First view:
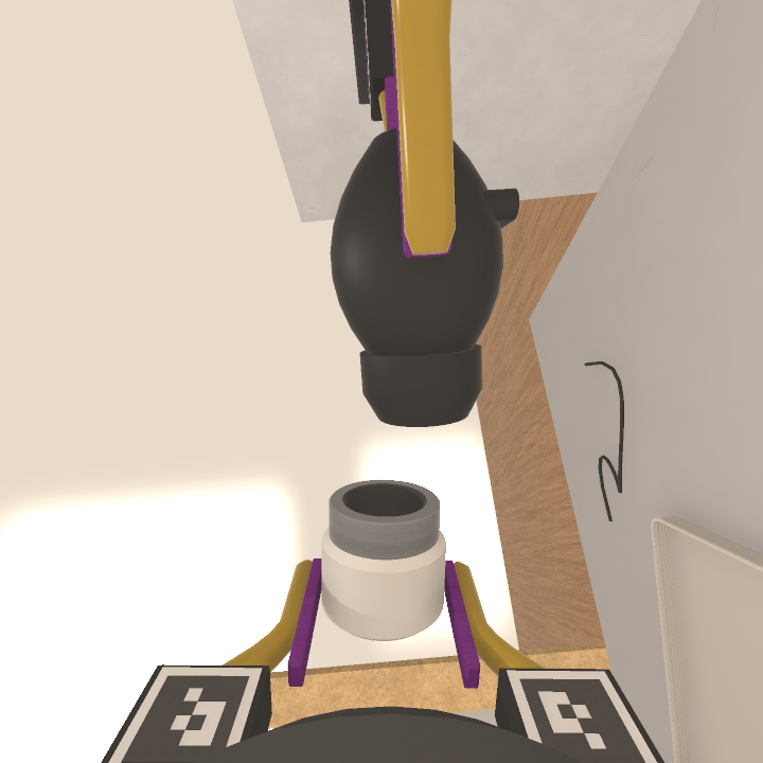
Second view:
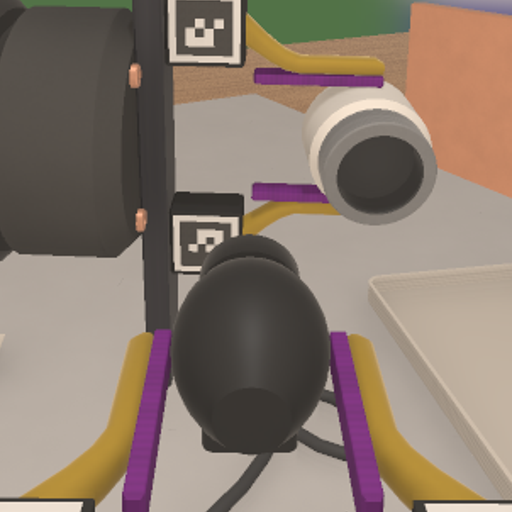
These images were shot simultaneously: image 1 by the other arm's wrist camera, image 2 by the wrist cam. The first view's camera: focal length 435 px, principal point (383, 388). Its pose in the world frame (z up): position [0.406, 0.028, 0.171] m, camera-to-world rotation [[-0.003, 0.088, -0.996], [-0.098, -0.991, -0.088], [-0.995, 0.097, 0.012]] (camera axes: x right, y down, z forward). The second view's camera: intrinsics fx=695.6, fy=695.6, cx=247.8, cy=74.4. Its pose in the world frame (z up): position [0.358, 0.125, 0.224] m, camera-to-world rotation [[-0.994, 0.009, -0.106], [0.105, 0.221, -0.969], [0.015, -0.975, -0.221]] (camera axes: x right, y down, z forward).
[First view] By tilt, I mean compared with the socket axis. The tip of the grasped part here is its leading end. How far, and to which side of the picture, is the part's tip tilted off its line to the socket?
4° to the right
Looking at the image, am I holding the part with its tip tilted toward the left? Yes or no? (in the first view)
No
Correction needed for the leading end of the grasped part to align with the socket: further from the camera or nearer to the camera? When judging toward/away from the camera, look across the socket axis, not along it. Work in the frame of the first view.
Further
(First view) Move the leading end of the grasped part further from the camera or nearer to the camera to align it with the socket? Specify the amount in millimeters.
27.2 mm further
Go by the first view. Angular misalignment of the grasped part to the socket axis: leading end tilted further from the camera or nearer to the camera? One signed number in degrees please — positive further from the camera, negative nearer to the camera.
3
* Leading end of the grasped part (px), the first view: (422, 414)
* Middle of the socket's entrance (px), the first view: (384, 498)
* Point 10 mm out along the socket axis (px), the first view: (385, 452)
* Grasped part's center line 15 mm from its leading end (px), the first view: (417, 305)
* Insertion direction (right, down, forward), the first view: [-0.02, 0.99, 0.14]
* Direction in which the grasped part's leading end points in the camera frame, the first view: [0.06, 0.98, 0.19]
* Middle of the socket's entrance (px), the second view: (380, 175)
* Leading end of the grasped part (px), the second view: (249, 268)
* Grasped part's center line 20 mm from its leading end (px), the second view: (250, 342)
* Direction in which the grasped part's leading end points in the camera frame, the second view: [-0.01, -0.26, 0.97]
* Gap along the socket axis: 23.7 mm
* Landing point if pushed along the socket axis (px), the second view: (243, 197)
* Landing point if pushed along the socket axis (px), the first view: (418, 572)
